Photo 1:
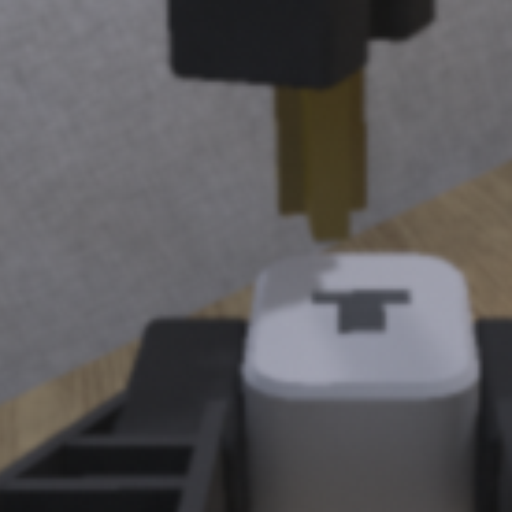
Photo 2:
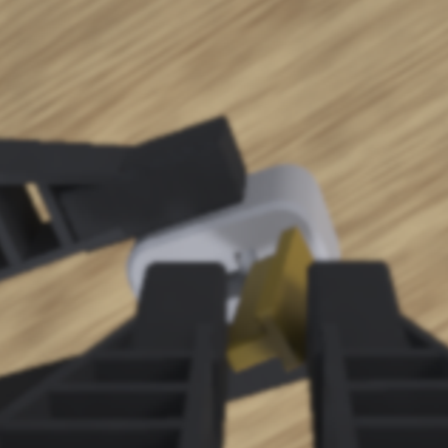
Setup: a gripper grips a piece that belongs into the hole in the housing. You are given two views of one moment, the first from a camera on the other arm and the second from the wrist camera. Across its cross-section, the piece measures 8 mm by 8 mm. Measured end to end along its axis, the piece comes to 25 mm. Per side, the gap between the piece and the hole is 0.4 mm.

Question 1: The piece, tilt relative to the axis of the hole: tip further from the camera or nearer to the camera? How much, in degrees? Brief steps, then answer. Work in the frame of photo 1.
If it were straight, the piece would be seen about 68° from end-on
It's seen about 63° from end-on
Its rear end leans 68 - 63 = 5° nearer to the camera, so its tip points further from the camera
Final answer: Further, 5°

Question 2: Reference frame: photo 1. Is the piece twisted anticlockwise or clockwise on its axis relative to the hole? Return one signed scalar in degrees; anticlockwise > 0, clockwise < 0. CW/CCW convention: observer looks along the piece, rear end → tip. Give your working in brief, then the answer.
Across its tip, its midline runs from (286, 227) to (364, 221)
Matched to the hole, that would run from (286, 224) to (365, 224)
So it's rolled about 9° anticlockwise
Final answer: +9

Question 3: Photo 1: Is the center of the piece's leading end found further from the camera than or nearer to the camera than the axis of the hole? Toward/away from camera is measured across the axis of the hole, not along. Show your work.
Photo 1: tip at (325, 224), hole at (361, 310)
Photo 2: tip at (284, 260), hole at (234, 284)
Let g be the gap along the axis, d the offset away from photo 1's camera, and s the offset to the right in photo 1
s ≈ -3.1 mm
In photo 1 it looks 7.8 mm out along the axis: 0.91 g + 0.42 d + 0.01 s = 7.8
In photo 2 it looks 5.9 mm across the axis (right is positive): 0.86 d + 0.51 s = 5.9
Solving: g = 4.6 mm, d = 8.7 mm
Final answer: Further
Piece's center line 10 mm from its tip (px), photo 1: (323, 121)
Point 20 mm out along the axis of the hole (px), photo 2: (221, 351)
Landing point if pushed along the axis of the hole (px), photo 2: (285, 246)
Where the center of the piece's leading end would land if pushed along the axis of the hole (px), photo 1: (326, 271)
